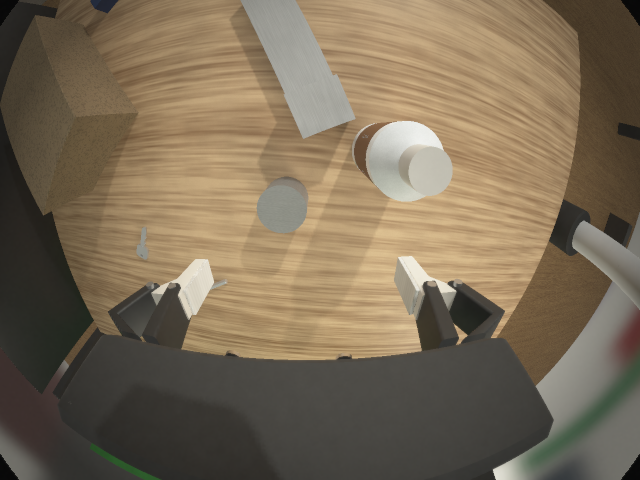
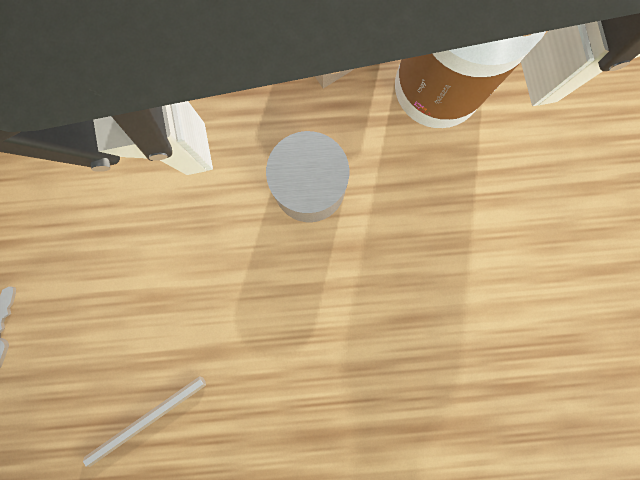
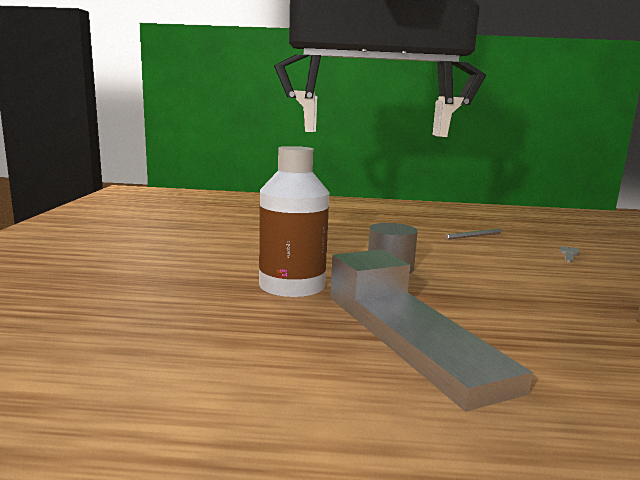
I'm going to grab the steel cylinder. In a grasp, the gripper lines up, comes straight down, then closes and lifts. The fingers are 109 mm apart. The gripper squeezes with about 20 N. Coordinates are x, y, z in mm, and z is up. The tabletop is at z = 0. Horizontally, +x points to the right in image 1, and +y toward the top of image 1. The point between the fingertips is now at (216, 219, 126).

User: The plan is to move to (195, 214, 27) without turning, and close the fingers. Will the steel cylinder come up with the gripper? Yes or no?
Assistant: Yes

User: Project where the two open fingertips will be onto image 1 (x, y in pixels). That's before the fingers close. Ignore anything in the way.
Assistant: (230, 219) and (342, 217)

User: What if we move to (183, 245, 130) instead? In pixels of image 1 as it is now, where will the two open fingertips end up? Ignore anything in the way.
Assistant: (153, 235) and (342, 230)

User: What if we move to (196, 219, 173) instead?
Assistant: (145, 321) and (379, 332)

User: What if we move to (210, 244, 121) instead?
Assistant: (198, 230) and (389, 226)

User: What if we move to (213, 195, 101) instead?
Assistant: (227, 279) and (377, 278)

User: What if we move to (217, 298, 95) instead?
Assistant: (213, 132) and (394, 126)

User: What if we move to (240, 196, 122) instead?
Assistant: (256, 298) and (421, 293)

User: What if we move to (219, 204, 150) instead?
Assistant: (207, 316) and (407, 315)

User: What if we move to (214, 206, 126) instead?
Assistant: (213, 288) and (389, 286)
